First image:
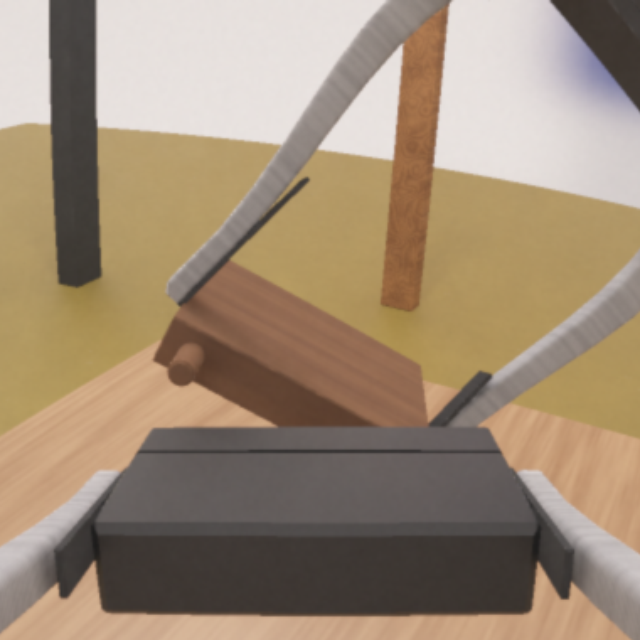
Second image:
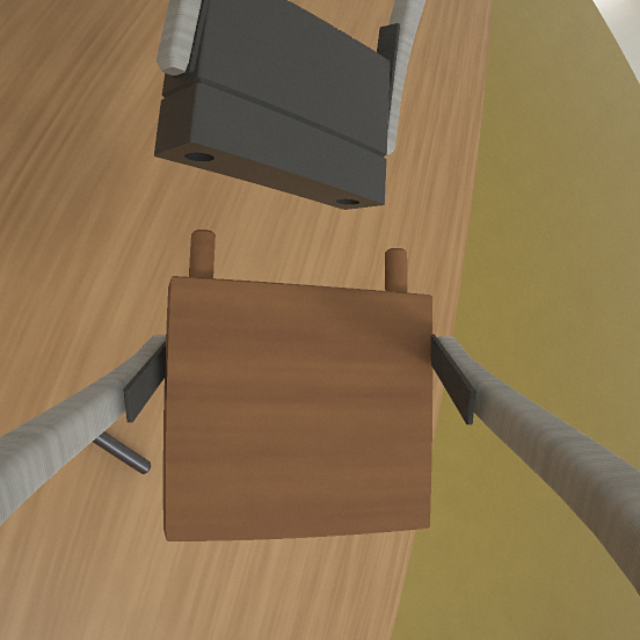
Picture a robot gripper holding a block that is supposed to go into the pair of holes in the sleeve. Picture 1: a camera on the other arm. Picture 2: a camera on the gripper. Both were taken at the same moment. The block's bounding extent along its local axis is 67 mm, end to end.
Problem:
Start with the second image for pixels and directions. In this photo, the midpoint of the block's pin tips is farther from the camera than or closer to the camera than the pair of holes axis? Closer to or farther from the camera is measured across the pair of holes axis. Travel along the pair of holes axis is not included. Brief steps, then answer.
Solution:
The second image: leading end at [304, 240], pair of holes at [281, 181]
The first image: leading end at [287, 430], pair of holes at [319, 464]
Let g be the gap along the axis, d the offset away from the second image's camera, and s the offset to the right in the second image
s ≈ 6.1 mm
In the second image it looks 13.4 mm out along the axis: 0.97 g + 0.25 d - 0.01 s = 13.4
In the first image it looks 6.2 mm out along the axis: 0.35 g - 0.71 d + 0.62 s = 6.2
Solving: g = 13.1 mm, d = 3.0 mm
So: Farther
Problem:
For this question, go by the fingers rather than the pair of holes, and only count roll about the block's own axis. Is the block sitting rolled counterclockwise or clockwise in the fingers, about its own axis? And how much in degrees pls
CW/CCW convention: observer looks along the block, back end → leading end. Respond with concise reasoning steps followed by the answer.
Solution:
Across its leading end, its midline runs from [191, 231] to [405, 251]
Square in the fingers, that would run from [193, 240] to [415, 243]
So it's rolled about 17° clockwise
So: 17° clockwise
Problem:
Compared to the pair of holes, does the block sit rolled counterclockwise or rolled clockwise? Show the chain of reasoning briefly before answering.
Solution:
Across its leading end, its midline runs from [191, 231] to [405, 251]
Matched to the pair of holes, that would run from [215, 215] to [372, 261]
So it's rolled about 30° counterclockwise
So: Counterclockwise
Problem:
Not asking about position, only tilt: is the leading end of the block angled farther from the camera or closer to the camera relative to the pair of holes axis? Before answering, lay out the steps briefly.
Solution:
If it were straight, the block would be seen about 81° from end-on
It's seen about 75° from end-on
Its back end leans 81 - 75 = 6° closer to the camera, so its leading end points farther from the camera
So: Farther
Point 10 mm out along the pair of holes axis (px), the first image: [320, 446]
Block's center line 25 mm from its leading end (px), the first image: [298, 384]
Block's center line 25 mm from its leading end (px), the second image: [302, 348]
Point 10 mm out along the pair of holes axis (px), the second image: [278, 223]
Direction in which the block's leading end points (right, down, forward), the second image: [0.01, -0.99, 0.11]
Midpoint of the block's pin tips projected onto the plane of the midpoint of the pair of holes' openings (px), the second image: [307, 186]
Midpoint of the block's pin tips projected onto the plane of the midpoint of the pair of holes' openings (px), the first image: [283, 453]
